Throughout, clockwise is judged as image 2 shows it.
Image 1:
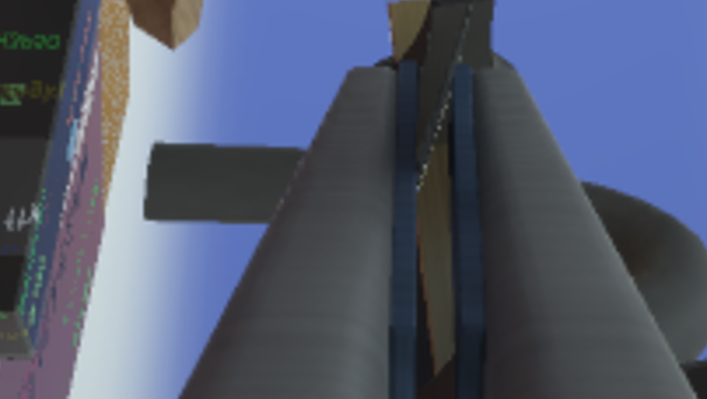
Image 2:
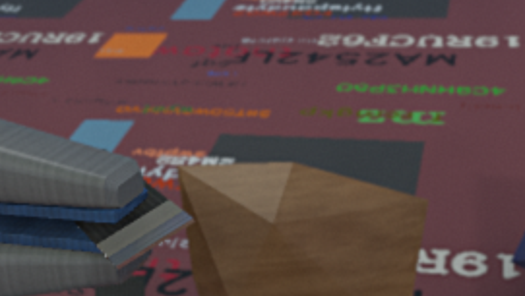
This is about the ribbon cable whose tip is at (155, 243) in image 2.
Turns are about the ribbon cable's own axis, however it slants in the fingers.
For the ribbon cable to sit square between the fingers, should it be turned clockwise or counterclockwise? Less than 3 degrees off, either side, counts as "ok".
clockwise
